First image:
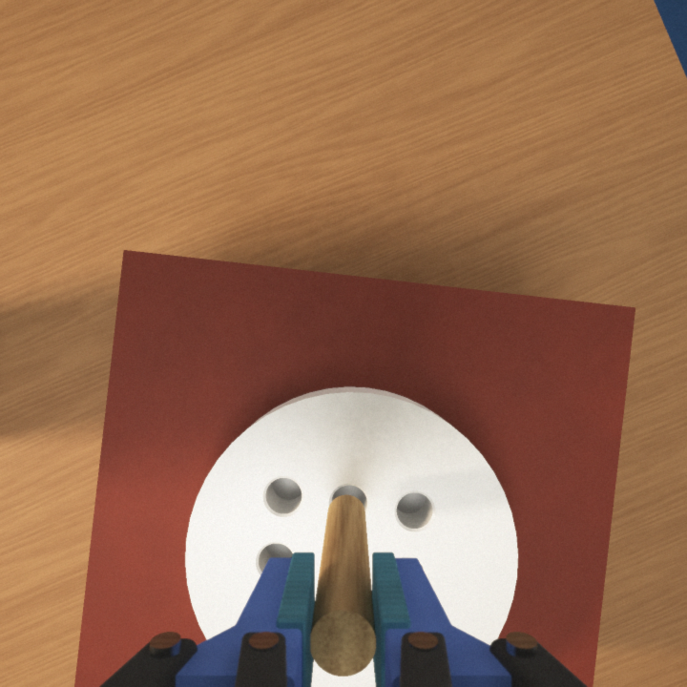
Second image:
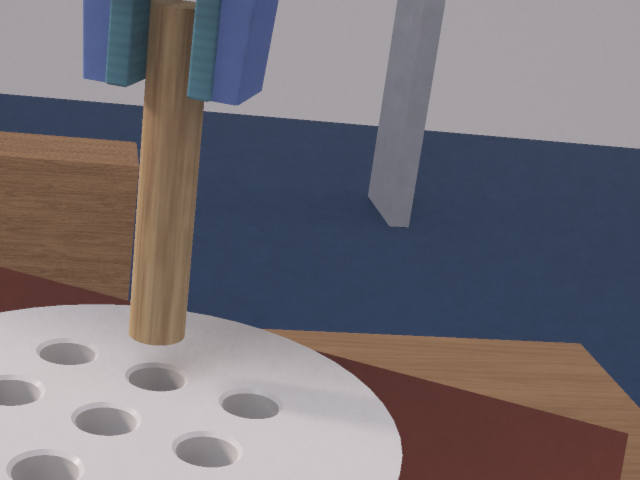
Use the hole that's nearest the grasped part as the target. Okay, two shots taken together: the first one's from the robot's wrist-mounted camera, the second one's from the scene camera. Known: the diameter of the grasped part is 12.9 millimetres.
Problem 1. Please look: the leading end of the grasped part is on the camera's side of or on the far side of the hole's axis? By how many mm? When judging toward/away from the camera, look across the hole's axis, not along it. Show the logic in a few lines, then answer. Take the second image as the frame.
The second image: tip at (156, 333), hole at (157, 376)
The first image: tip at (346, 513), hole at (349, 504)
Let g be the gap along the axis, d the offset away from the second image's camera, and s the offset to the right in the second image
s ≈ -1.0 mm
In the second image it looks 9.8 mm out along the axis: 0.89 g + 0.45 d = 9.8
In the first image it looks 3.1 mm out along the axis: 0.3 g - 0.92 d - 0.27 s = 3.1
Solving: g = 10.8 mm, d = 0.4 mm
So: far side, 0.4 mm
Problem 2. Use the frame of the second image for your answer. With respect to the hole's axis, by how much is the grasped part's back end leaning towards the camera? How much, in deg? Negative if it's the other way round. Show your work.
If it were straight, the grasped part would be seen about 66° from end-on
It's seen about 66° from end-on
Its back end leans 66 - 66 = 0°
So: 0
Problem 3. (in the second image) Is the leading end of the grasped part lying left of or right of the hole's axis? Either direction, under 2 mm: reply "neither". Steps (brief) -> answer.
Tip at (156, 333), hole at (157, 376)
Gap along the axis ≈ 10.7 mm
Pushed straight in, it lands at (152, 375)
Its miss has a component of 4.4 px left
Scale that way ≈ 4.3 px/mm
Offset = 4.4 / 4.3 = 1.0 mm
So: neither
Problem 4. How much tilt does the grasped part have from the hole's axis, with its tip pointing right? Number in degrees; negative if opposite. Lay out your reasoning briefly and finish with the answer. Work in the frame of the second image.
Tip at (156, 333)
50 mm back along its center line: (172, 123)
If it were straight, that would be at (175, 124)
The difference has a component of 3.4 px left
At about 4.64 px/mm, that's 3.4 / 4.64 = 0.7 mm
Its back end leans asin(0.7 / 50) = 1° that way, so its tip points right
So: 1
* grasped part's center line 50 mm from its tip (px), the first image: (344, 581)
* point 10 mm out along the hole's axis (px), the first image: (349, 513)
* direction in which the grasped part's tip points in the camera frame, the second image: [-0.11, 0.94, 0.31]
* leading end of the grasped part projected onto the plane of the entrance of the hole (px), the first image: (346, 503)
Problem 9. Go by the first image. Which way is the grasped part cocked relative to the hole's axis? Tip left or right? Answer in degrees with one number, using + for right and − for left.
1
